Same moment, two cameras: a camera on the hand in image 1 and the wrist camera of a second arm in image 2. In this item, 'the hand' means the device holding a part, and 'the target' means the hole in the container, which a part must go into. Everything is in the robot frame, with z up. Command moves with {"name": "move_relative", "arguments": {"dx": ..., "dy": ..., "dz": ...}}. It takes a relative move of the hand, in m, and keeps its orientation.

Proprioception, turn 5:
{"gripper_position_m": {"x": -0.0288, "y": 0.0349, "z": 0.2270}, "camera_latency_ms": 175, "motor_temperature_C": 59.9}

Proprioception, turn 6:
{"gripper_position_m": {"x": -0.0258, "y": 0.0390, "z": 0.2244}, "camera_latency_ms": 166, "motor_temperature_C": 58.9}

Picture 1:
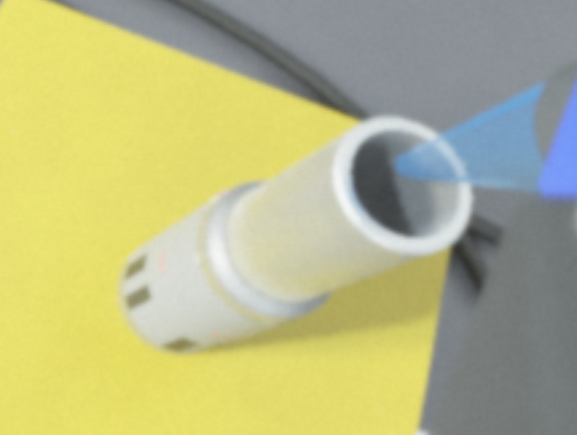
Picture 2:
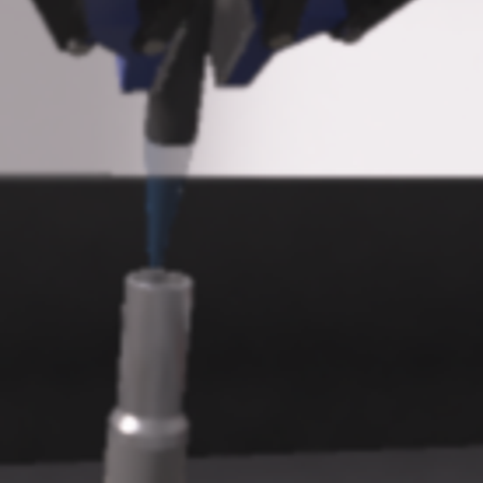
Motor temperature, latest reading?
58.9 C
